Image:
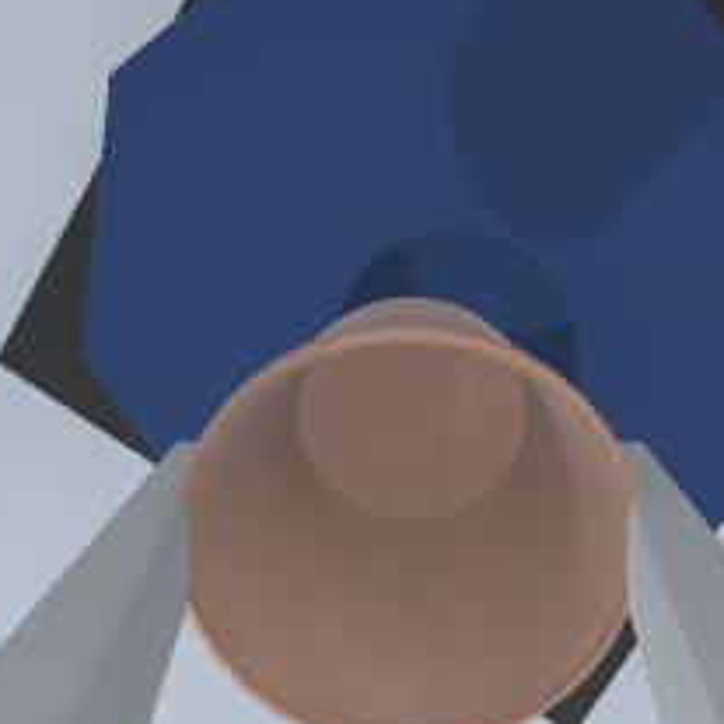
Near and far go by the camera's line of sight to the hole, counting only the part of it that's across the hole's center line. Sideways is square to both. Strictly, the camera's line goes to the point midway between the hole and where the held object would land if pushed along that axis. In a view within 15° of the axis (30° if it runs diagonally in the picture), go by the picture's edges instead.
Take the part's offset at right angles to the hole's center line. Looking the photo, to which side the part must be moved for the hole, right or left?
Right

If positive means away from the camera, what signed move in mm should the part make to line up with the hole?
-3 mm

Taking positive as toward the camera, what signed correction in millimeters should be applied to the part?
+3 mm

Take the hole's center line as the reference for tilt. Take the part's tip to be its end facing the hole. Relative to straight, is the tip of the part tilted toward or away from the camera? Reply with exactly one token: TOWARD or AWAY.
TOWARD

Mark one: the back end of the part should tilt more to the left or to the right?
left
